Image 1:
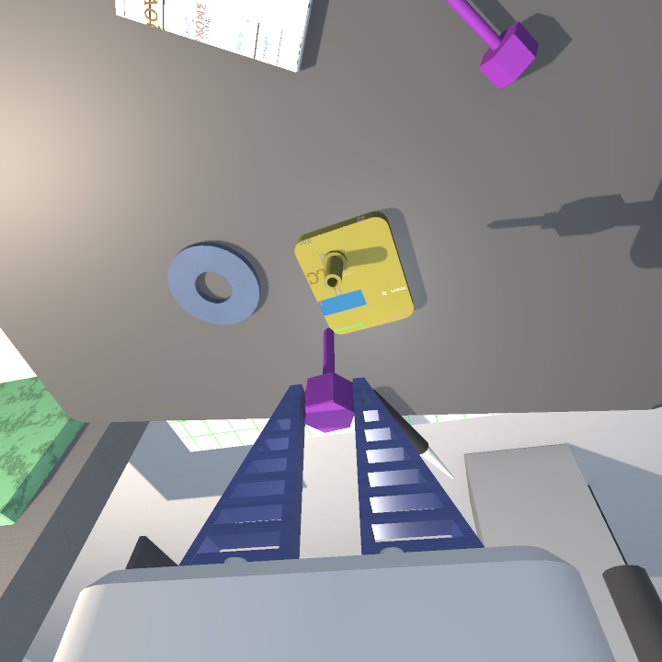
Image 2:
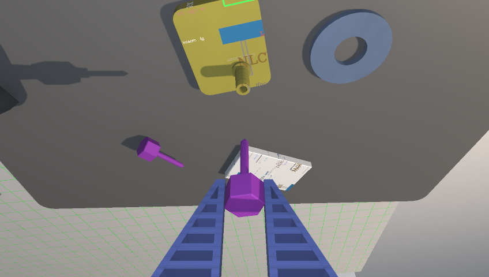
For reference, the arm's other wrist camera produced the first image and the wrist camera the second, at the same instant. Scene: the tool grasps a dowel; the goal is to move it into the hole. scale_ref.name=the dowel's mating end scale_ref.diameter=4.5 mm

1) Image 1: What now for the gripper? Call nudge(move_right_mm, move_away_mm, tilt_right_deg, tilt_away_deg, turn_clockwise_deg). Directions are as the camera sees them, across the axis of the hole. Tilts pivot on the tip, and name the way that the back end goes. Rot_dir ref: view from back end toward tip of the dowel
nudge(-0.8, 2.4, -4, -5, 0)
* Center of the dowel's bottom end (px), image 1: (328, 328)
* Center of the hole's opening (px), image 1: (332, 282)
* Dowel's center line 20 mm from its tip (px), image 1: (328, 363)
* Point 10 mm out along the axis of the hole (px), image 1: (331, 292)
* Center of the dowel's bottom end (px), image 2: (244, 139)
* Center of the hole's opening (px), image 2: (243, 89)
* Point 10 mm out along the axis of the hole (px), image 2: (243, 99)
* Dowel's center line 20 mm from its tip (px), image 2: (244, 165)
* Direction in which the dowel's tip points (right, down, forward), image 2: [0.00, -0.68, 0.74]
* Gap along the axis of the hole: 41.6 mm
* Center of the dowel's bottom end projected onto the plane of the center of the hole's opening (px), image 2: (241, 92)
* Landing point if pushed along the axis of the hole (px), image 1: (334, 278)
